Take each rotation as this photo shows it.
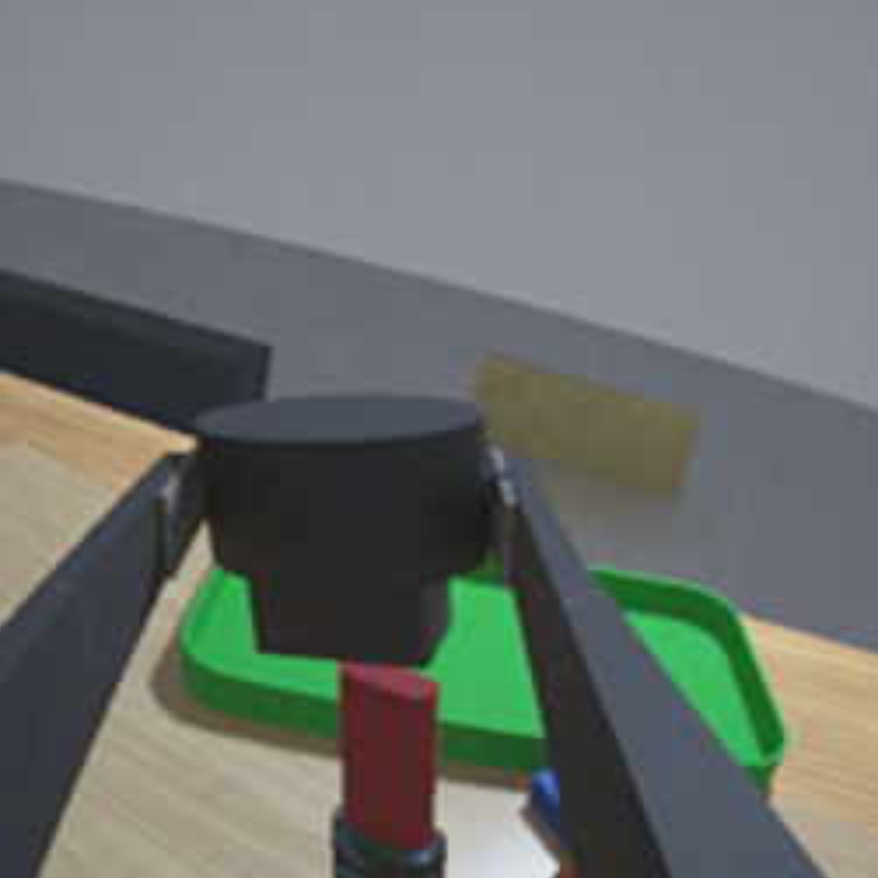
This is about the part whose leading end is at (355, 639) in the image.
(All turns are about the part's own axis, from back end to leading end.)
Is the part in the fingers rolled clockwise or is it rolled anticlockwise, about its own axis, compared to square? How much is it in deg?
Clockwise, 17°
